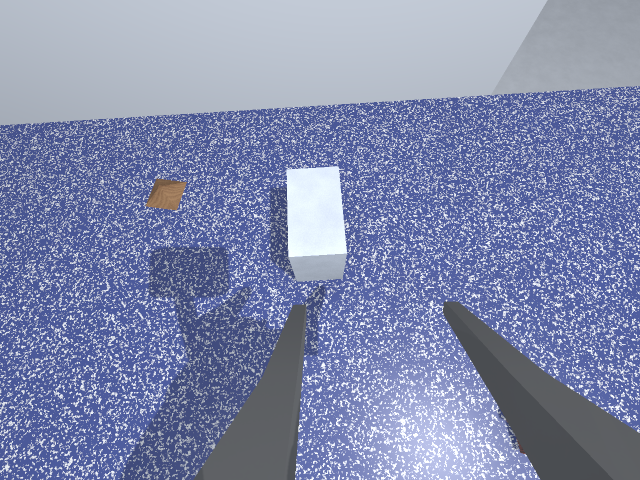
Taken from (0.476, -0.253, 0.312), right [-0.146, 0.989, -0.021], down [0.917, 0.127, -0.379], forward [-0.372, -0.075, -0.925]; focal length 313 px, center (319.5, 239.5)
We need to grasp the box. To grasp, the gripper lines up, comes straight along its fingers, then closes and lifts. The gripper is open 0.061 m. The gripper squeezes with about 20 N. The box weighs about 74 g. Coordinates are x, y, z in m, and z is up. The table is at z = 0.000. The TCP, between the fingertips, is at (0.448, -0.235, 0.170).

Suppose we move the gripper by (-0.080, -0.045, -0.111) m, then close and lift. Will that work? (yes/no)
yes

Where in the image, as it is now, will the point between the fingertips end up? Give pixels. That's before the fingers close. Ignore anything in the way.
(313, 232)
